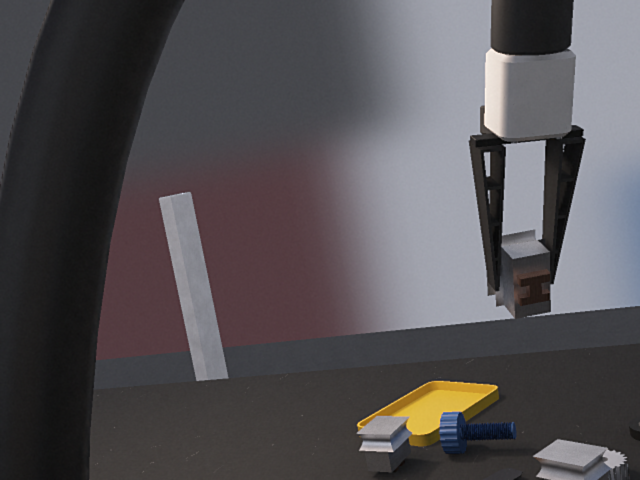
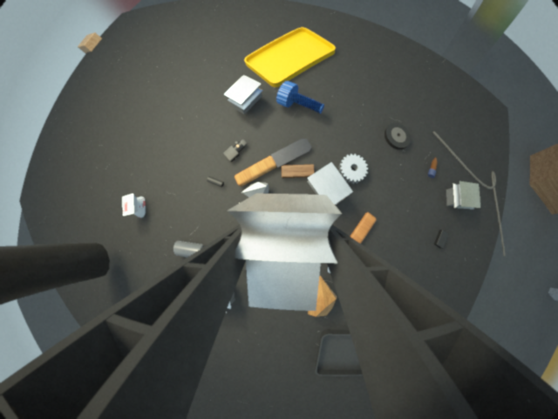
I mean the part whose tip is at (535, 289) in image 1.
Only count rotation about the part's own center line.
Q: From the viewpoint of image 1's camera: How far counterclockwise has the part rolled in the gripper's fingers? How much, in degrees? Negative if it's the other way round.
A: 4.1
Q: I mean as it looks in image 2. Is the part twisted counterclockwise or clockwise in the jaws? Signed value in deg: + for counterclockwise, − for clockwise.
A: -4.1
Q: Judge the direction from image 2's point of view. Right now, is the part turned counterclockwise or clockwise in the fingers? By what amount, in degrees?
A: 4.1° clockwise
